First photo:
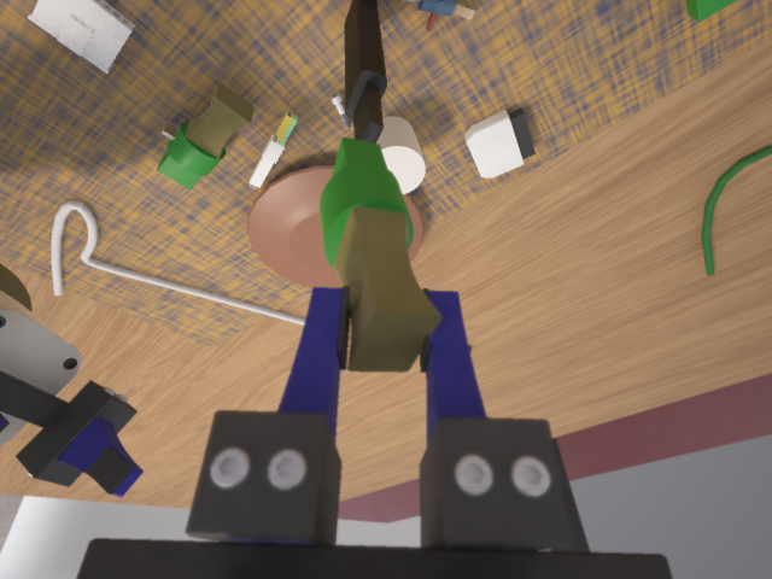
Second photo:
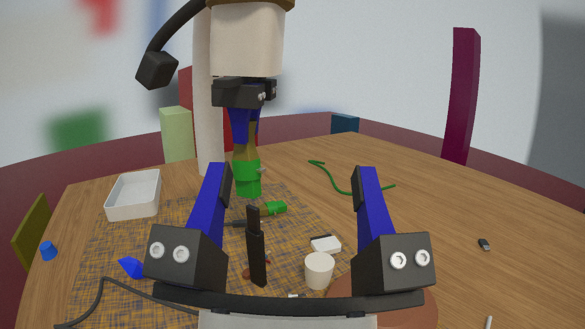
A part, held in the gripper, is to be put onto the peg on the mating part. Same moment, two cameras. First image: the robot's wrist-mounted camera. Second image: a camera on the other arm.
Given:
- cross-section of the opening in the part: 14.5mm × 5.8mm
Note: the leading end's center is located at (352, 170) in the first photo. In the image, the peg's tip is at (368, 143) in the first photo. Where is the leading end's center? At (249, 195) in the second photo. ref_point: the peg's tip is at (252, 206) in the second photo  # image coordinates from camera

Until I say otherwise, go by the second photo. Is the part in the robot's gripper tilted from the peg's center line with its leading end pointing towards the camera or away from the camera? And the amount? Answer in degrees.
Towards, 8°
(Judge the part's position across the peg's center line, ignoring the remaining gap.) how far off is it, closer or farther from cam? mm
closer, 5.0 mm
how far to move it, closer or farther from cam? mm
farther, 5.0 mm
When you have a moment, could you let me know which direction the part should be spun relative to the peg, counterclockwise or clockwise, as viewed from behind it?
Clockwise
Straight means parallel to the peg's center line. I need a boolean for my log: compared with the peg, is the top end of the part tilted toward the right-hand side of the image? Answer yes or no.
no
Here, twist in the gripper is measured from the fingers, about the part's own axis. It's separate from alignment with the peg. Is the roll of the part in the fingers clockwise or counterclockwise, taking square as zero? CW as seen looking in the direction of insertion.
Clockwise
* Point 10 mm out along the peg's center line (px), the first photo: (370, 162)
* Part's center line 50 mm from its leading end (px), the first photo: (379, 288)
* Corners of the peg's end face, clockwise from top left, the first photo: (370, 125), (382, 129), (367, 161), (356, 157)
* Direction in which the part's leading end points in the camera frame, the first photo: [-0.18, -0.73, 0.66]
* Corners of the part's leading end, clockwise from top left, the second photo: (236, 195), (244, 191), (262, 194), (254, 199)
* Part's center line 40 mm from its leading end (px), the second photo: (245, 151)
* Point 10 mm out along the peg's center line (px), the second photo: (251, 197)
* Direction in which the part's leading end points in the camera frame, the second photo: [0.04, 0.97, 0.23]
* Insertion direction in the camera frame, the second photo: [-0.02, 0.94, 0.35]
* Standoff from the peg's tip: 14.5 mm
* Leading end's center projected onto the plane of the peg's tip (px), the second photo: (250, 209)
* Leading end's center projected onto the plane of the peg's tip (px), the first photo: (352, 143)
